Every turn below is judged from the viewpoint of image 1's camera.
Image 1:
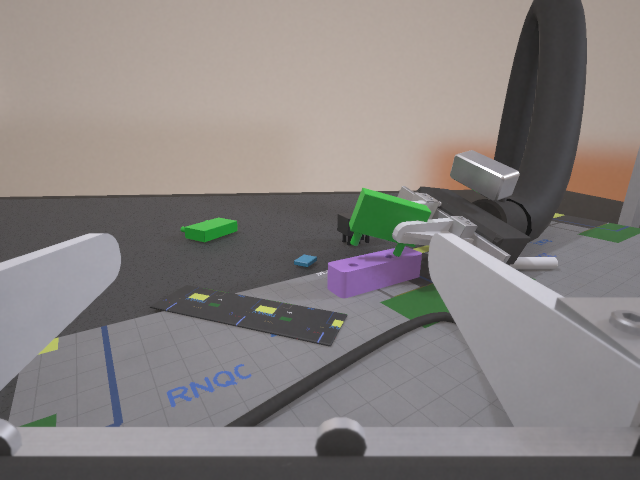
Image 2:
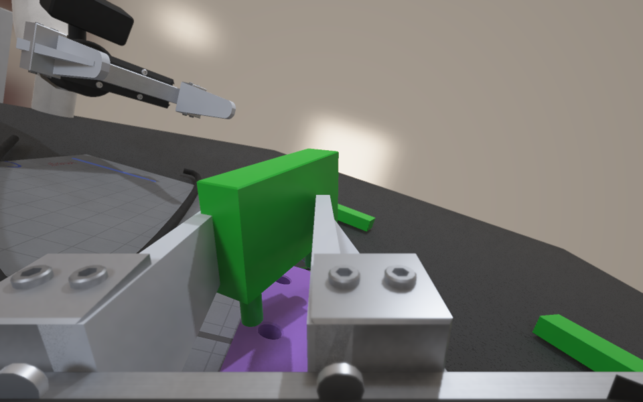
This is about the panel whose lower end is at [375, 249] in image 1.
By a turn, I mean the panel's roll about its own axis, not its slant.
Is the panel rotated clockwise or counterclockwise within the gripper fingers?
Clockwise
